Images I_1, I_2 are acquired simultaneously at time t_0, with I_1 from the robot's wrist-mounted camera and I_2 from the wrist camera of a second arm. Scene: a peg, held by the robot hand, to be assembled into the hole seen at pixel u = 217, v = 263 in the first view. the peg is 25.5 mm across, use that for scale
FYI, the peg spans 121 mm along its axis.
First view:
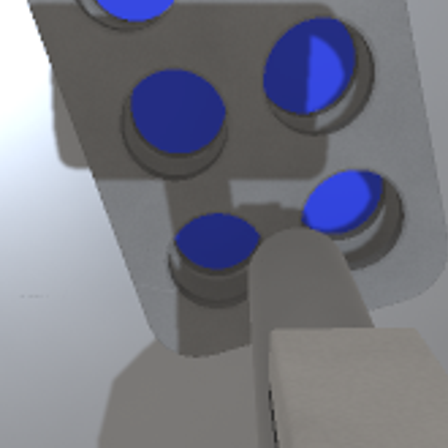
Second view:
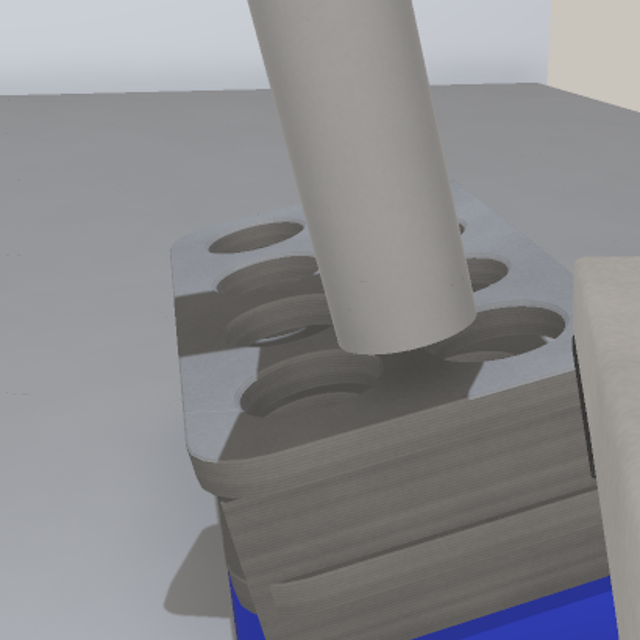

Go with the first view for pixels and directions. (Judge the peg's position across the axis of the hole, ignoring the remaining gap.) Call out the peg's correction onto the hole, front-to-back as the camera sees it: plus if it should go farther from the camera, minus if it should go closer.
-4.1 mm
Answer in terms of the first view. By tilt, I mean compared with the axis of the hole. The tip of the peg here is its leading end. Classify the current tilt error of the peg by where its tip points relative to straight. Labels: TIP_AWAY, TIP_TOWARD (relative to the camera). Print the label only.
TIP_AWAY
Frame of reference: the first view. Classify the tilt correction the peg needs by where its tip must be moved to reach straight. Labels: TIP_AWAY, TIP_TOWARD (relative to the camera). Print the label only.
TIP_TOWARD
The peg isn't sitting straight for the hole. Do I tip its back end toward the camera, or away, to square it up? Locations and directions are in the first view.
Away
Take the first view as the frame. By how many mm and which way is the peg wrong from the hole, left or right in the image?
20.0 mm right
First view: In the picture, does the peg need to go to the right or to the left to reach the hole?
It needs to go to the left.
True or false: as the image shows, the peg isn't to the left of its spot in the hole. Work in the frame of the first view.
True
